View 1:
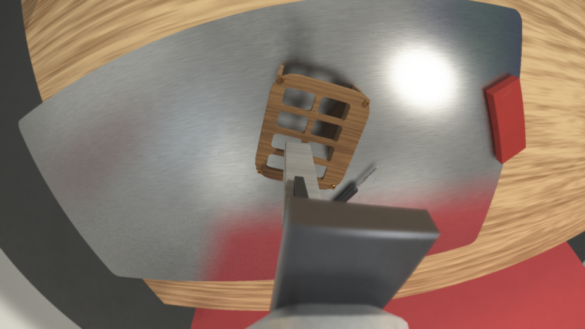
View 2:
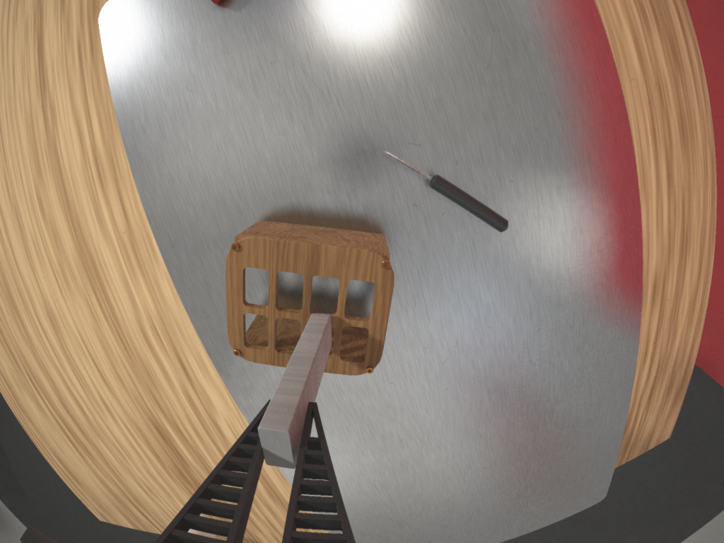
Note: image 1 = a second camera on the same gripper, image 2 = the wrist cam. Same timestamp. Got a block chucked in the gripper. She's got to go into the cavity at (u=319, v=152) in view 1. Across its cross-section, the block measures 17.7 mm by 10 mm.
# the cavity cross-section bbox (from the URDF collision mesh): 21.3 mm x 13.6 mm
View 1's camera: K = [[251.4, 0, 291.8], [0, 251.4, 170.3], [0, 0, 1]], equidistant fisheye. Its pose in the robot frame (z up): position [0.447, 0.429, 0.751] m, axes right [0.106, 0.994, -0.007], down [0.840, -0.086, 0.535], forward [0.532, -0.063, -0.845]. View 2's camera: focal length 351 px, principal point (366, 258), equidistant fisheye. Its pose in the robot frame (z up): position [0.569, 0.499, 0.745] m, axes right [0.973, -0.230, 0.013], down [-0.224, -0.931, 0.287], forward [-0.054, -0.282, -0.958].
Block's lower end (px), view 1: (296, 148)
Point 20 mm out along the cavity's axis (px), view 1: (321, 166)
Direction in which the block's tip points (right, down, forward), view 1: [-0.02, -0.47, 0.88]
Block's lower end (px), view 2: (321, 329)
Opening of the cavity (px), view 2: (324, 297)
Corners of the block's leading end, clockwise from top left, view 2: (311, 313), (331, 314), (332, 345), (312, 344)
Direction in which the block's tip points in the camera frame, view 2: [0.06, -0.27, 0.96]
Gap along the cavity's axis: 2.0 mm
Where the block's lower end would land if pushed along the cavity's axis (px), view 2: (322, 327)
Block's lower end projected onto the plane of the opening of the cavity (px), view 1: (296, 147)
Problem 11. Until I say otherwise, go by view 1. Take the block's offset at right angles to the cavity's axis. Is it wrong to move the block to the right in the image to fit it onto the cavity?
No
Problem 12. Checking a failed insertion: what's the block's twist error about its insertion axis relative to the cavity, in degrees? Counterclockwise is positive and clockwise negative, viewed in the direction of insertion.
6°
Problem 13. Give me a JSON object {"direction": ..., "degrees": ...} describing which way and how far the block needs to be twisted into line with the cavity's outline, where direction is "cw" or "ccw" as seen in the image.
{"direction": "cw", "degrees": 6}
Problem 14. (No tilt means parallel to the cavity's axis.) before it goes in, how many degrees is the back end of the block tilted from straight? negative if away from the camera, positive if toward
+4°
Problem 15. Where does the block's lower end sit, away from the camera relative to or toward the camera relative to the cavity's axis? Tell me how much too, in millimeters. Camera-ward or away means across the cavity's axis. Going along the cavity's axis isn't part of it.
5.9 mm toward
